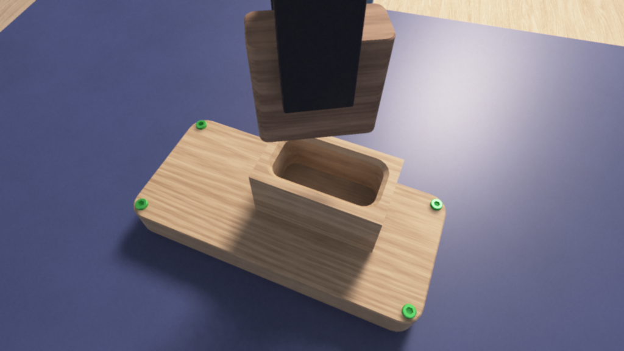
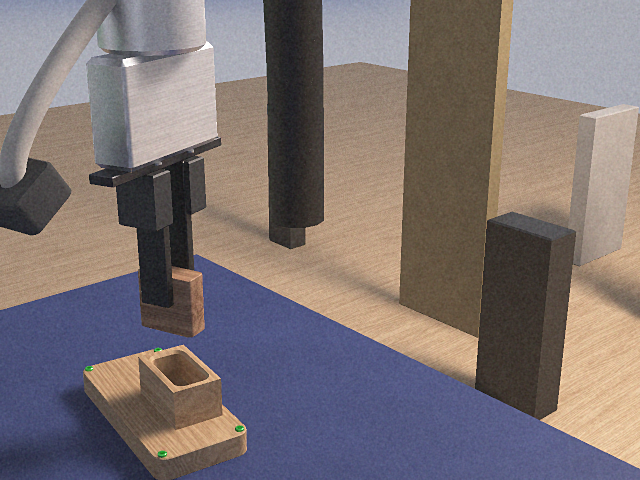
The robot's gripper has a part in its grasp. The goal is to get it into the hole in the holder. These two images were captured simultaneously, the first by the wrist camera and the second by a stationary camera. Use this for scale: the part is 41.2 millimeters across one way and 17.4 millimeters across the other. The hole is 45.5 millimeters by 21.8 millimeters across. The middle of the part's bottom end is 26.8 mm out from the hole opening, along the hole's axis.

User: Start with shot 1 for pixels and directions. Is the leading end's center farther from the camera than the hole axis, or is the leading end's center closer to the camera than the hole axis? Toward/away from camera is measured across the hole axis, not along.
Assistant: Farther
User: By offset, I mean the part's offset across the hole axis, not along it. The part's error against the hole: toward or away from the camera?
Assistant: Away
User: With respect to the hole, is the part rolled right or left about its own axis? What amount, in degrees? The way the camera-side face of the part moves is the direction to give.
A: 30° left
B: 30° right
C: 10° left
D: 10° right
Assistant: B
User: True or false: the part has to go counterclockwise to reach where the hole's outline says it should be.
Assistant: False.
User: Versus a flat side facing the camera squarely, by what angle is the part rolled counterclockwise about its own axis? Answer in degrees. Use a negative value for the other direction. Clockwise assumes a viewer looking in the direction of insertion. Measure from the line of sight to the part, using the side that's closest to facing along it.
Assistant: 10
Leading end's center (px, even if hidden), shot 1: (315,120)
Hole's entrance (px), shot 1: (327,168)
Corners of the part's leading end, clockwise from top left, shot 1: (258,108), (364,98), (374,132), (261,143)
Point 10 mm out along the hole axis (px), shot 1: (329,153)
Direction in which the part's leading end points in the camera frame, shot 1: [-0.02, 0.55, 0.83]
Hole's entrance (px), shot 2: (178,367)
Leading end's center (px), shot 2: (172,327)
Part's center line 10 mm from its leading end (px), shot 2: (172,313)
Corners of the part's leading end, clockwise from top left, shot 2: (140,325), (155,316), (205,328), (191,338)
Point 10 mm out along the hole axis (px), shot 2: (177,353)
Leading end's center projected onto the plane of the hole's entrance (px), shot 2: (175,363)
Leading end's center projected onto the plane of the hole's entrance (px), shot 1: (314,162)
